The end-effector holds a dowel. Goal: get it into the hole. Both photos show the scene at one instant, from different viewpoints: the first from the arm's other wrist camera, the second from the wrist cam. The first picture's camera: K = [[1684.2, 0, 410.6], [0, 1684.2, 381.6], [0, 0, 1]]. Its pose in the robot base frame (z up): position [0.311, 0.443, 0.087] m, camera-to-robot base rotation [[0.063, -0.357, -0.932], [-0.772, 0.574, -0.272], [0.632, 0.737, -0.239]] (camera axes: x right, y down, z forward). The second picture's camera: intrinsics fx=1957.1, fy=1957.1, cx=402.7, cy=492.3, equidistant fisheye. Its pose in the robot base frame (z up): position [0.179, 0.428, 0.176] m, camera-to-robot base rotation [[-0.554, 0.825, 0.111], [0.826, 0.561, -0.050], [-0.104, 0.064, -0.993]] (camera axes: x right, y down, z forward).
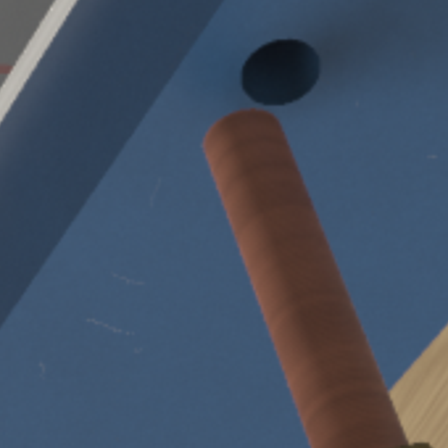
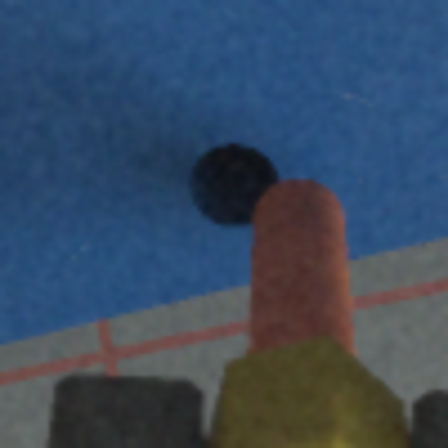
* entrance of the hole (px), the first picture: (280, 72)
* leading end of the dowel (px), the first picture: (243, 138)
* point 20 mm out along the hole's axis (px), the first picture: (343, 226)
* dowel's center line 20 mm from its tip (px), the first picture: (310, 315)
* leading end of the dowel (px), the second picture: (298, 221)
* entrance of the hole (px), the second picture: (234, 186)
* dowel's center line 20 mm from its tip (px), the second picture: (300, 318)
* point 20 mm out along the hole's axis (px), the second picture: (217, 300)
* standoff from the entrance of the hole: 4.6 mm
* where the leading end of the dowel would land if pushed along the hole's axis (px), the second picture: (300, 196)
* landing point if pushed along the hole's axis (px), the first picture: (230, 105)
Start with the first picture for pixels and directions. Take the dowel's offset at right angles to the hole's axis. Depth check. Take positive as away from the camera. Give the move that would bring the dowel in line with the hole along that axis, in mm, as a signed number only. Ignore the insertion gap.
-1.4
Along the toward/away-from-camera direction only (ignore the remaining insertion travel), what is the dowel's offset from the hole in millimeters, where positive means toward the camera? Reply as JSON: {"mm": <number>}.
{"mm": -1.4}
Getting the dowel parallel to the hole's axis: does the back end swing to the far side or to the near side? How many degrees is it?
near side, 6°
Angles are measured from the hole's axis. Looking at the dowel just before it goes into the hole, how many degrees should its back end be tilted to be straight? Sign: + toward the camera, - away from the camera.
+6°
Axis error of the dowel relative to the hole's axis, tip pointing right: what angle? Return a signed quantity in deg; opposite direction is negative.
0
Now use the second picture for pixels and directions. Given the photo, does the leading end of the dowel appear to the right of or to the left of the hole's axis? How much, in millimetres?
right, 5.3 mm
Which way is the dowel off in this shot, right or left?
It's off to the right.
